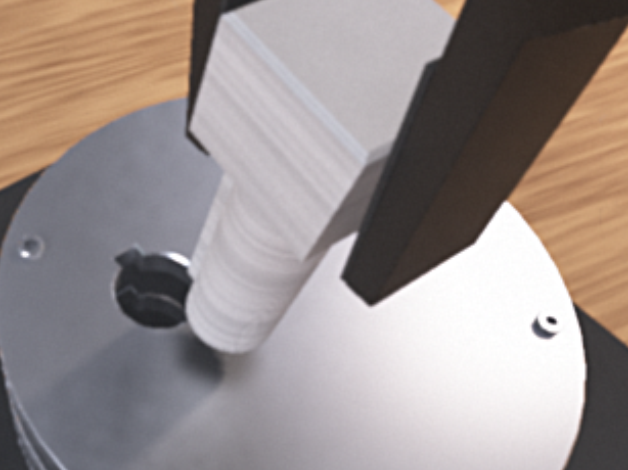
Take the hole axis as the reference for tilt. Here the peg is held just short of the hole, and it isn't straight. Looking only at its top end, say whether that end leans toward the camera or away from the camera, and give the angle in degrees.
Toward the camera, 4°
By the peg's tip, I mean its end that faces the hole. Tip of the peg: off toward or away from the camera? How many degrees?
Away, 4°
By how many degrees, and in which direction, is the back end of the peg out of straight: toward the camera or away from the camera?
4°, toward the camera
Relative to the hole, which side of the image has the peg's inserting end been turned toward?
Left
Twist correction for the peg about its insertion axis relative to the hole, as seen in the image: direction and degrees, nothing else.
counterclockwise 3°
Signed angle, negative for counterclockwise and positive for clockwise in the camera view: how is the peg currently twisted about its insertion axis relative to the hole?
3°
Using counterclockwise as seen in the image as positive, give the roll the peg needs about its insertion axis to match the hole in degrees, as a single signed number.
3
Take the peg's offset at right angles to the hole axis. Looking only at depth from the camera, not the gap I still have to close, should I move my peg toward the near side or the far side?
Toward the far side.
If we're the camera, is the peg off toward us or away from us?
toward us
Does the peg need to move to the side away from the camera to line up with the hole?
Yes
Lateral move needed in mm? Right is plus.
-18 mm
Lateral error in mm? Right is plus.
18 mm
